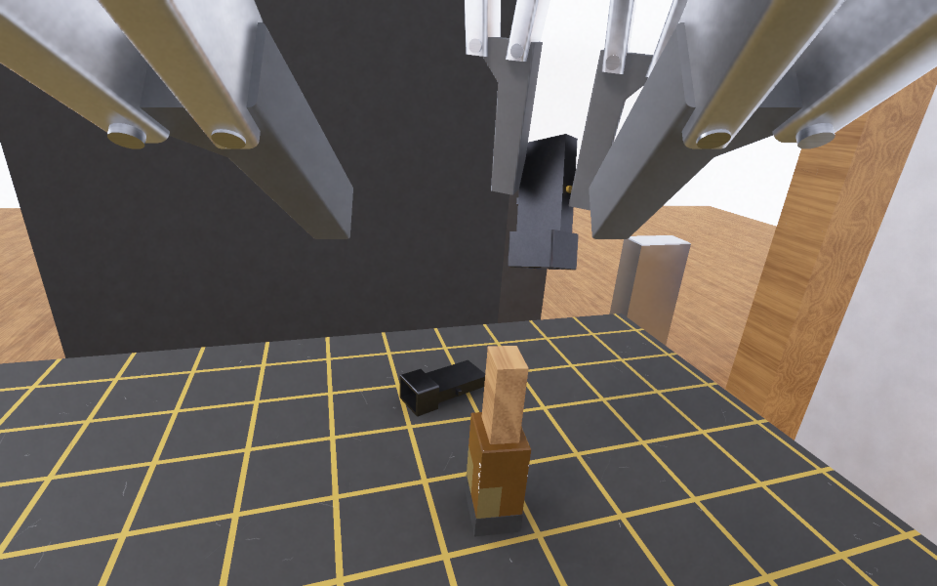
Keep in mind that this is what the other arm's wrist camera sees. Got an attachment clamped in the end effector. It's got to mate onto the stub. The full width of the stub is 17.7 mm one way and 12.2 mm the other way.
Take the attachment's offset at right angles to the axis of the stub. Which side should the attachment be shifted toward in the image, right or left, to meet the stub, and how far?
Left, 9.4 mm
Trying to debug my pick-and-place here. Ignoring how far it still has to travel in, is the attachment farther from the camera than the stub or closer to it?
Farther
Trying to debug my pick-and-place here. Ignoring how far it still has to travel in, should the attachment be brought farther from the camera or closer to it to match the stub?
Closer
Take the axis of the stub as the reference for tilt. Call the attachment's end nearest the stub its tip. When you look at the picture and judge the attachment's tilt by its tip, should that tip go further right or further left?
The tip should go further left.
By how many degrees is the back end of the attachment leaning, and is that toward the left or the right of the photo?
3°, toward the left.
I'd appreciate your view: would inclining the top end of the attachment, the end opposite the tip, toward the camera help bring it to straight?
Yes
